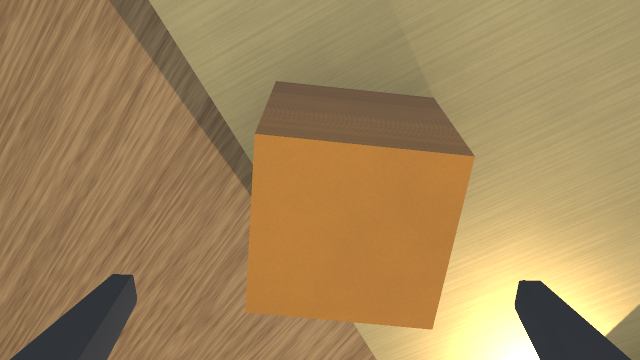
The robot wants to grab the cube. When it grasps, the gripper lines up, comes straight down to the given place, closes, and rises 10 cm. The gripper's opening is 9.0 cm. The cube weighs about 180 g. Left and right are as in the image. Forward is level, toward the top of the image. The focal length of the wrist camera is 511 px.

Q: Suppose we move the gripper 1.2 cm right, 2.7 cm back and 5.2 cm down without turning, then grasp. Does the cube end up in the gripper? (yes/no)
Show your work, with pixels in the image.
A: Open fingertips: (231, 261) and (488, 265)
Their height above the table: 3.3 cm
Way in: clear.
The fingers overlap it by 2.5 cm from their tips.
Width at the pads: 5.8 cm
Once gripped, the pads press on it head-on.
Weight: about 180 g
Center of mass: (347, 195), 2.7 cm horizontally from the middle of where it's gripped
The pads can hold that.
Answer: yes

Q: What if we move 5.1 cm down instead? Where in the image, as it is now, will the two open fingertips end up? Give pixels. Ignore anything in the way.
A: (189, 193) and (464, 196)

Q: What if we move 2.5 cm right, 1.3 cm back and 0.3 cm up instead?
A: (240, 339) and (615, 346)

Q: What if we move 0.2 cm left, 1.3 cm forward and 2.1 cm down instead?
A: (147, 197) and (490, 201)
